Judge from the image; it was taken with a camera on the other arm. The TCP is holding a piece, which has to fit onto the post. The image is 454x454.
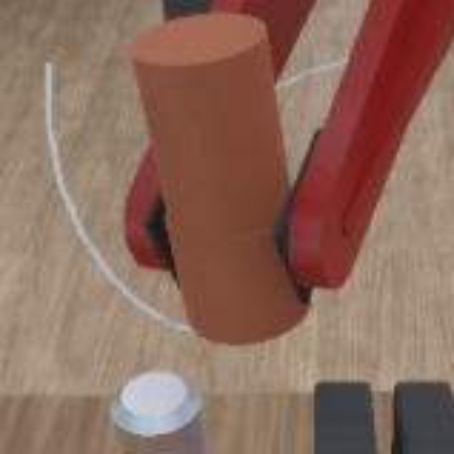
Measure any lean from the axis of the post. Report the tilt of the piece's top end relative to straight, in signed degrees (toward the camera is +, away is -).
-5.3°

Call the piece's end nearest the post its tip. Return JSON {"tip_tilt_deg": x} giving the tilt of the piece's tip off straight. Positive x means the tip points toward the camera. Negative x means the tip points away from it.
{"tip_tilt_deg": 5.3}

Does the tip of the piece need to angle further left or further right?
Further left

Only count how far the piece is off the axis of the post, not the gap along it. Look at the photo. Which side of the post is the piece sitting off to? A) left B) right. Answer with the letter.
B

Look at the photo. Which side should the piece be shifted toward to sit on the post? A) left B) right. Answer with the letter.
A

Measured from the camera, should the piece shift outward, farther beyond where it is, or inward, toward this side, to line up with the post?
Inward

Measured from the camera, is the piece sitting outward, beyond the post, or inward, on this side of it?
Outward

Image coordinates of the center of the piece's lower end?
[249, 309]

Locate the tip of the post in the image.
[154, 393]

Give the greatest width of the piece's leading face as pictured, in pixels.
124

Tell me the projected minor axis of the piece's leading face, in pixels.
68

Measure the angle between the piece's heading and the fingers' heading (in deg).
69.9

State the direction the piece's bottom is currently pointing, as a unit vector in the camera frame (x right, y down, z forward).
[0.10, 0.80, 0.60]

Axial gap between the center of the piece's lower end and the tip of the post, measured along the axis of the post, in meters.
0.0124 m

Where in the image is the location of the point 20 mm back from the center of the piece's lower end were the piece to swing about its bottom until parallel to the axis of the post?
[238, 192]

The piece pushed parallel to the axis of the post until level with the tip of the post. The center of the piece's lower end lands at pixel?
[256, 373]
